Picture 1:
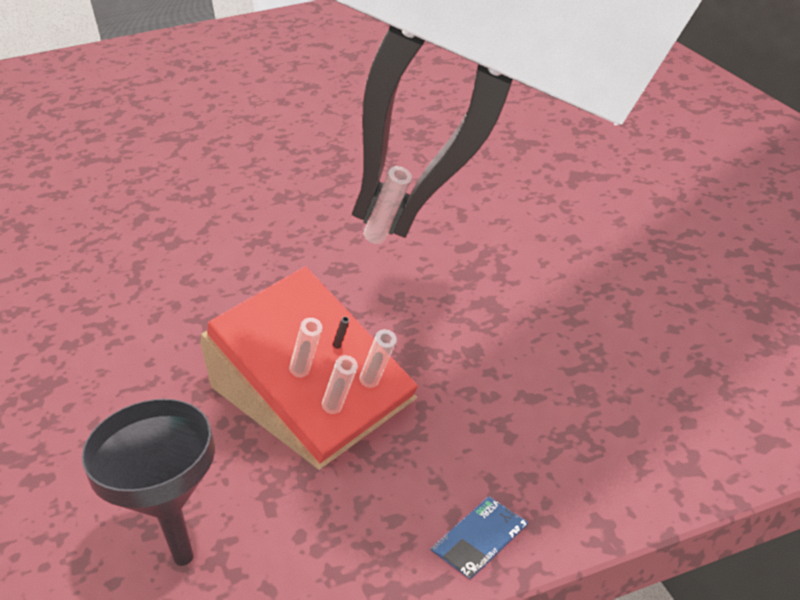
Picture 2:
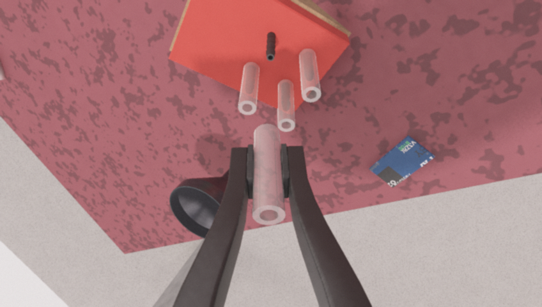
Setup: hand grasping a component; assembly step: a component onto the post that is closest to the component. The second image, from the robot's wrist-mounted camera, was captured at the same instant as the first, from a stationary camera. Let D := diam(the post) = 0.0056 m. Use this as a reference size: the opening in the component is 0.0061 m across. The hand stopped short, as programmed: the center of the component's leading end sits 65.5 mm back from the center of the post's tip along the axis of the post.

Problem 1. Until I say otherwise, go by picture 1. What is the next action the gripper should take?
Swing the component's tail end 3 degrees left and 4 degrees closer to the camera, pivoting on its leading end. Move the component 0.39 cm closer to the camera. Then push it straight on.
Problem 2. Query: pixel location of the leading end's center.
(374, 235)
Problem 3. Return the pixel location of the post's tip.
(345, 319)
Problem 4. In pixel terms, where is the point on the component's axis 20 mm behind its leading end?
(386, 207)
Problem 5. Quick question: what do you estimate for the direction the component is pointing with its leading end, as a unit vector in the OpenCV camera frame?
[-0.29, 0.59, 0.75]
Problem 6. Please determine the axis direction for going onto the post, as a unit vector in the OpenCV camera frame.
[-0.23, 0.56, 0.79]
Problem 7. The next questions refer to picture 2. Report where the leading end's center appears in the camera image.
(266, 133)
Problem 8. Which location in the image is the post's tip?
(270, 57)
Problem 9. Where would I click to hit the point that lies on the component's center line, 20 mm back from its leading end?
(267, 168)
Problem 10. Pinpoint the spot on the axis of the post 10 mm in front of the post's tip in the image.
(270, 67)
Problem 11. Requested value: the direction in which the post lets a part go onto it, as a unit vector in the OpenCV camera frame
[0.02, -0.73, 0.68]
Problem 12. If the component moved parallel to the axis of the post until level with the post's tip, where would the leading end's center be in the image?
(270, 51)
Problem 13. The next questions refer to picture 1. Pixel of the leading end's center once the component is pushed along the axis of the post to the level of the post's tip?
(348, 313)
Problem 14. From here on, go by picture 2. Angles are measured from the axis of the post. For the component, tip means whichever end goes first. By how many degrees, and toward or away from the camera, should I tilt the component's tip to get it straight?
4 degrees, toward the camera.
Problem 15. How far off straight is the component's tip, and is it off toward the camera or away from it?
4°, away from the camera
